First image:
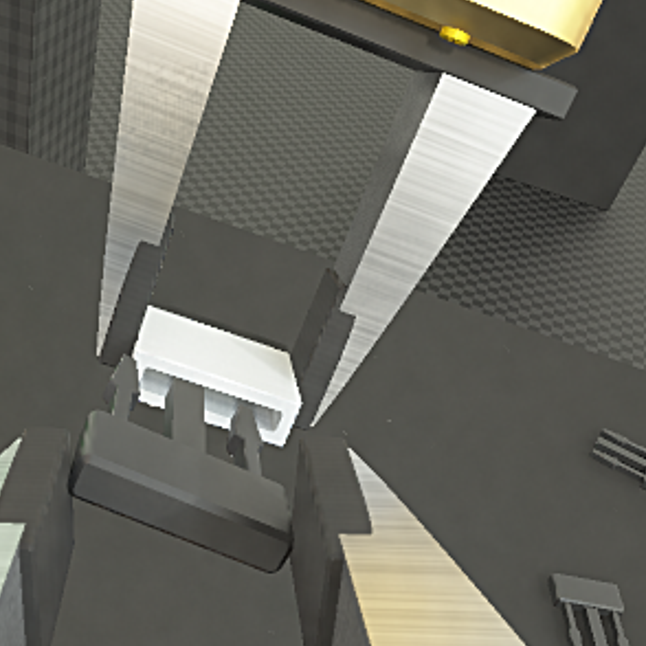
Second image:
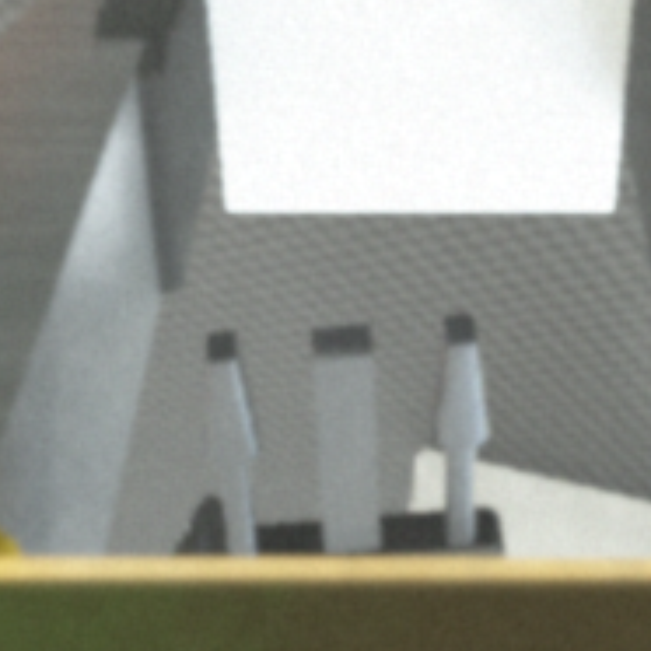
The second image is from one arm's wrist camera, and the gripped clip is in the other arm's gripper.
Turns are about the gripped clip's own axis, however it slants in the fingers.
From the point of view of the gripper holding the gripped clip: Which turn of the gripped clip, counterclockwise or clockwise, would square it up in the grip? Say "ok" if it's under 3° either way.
counterclockwise
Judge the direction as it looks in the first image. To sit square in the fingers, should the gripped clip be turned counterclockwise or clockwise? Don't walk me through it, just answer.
counterclockwise
